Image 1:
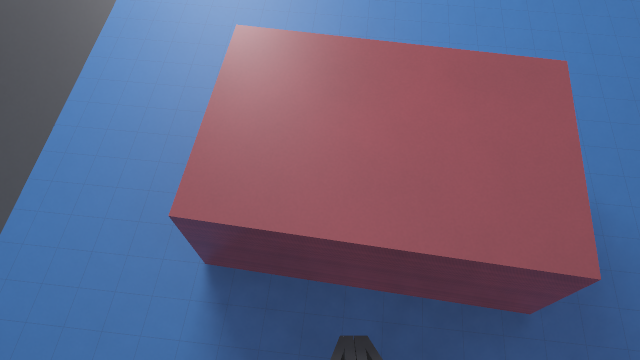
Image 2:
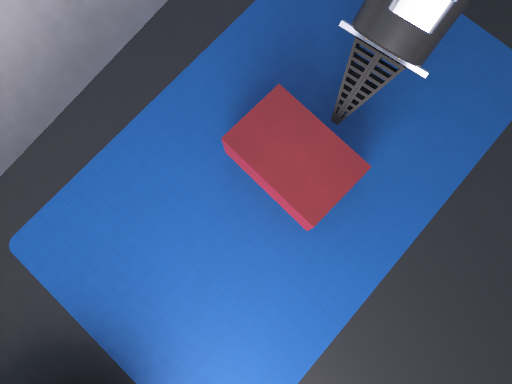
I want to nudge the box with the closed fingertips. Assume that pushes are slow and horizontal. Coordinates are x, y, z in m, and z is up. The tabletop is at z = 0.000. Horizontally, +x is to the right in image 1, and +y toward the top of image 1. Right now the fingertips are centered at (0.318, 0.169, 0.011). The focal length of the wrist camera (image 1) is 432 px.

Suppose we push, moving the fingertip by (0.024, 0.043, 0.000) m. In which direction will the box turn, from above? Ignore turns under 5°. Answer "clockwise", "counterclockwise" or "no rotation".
counterclockwise
